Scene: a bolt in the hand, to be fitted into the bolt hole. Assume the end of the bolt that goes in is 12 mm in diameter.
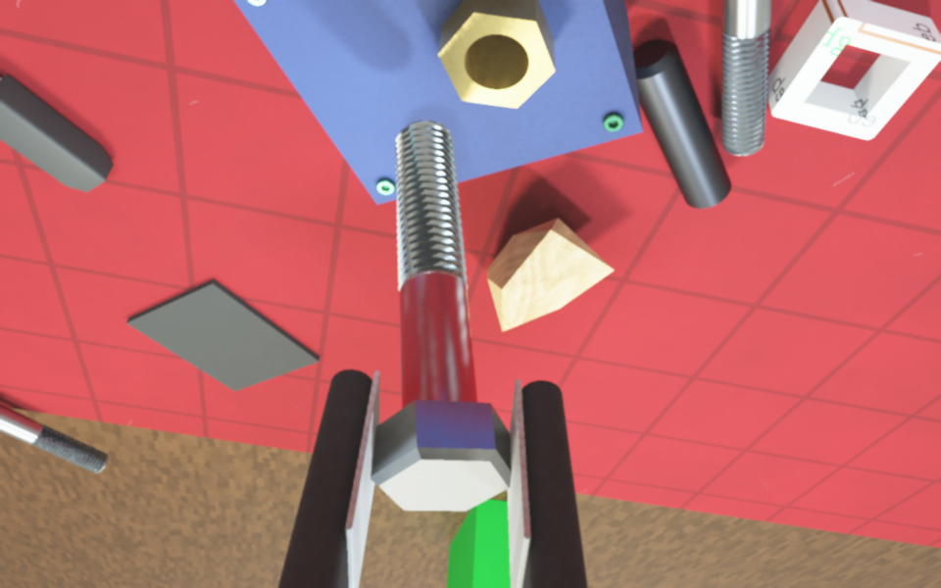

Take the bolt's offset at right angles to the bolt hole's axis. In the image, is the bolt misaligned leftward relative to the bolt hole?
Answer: Yes

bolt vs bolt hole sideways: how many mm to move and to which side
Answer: 12.8 mm, right

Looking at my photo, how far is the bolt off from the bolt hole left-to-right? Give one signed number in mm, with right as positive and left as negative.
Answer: -12.8 mm

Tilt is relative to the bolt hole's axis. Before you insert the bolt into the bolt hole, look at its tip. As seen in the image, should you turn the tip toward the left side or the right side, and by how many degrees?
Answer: The right side, 7 degrees

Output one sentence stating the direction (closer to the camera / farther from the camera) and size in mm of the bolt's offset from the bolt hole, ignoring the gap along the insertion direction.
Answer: The bolt is 14.8 mm farther from the camera.

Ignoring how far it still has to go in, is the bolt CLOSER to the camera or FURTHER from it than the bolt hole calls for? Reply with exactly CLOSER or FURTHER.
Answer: FURTHER
